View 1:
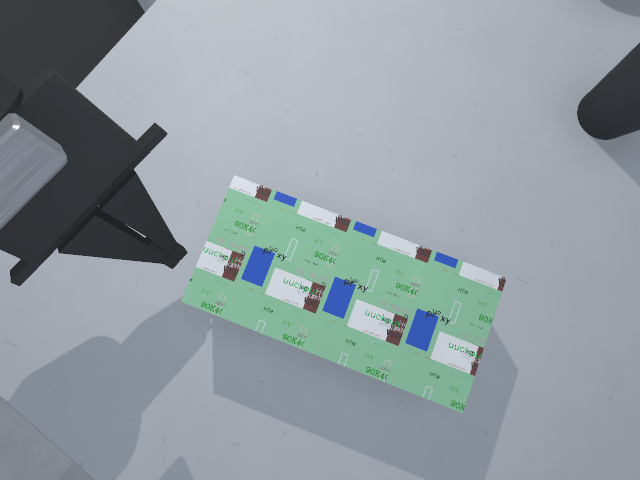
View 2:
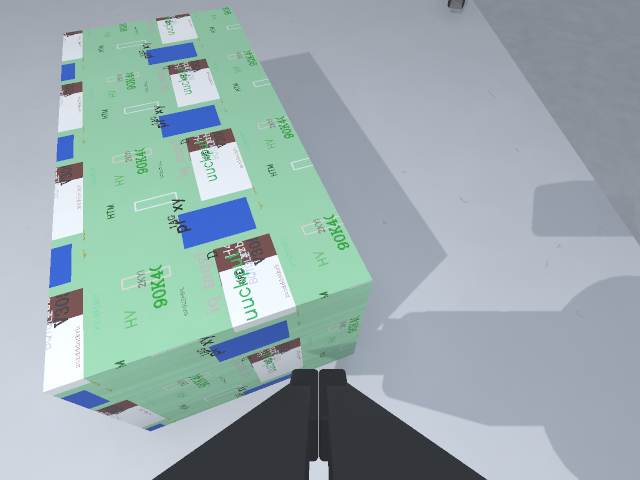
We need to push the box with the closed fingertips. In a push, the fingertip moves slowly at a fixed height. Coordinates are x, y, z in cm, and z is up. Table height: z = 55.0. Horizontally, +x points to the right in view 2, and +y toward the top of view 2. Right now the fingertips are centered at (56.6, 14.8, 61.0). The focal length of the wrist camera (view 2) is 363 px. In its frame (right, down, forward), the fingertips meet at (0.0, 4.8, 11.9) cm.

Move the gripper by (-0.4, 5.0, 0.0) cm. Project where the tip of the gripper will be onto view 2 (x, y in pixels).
(308, 255)

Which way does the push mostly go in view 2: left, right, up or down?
up

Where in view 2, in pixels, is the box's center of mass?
(197, 181)

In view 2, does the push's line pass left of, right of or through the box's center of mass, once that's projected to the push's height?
Right of it

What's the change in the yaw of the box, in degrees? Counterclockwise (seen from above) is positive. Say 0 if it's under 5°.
7
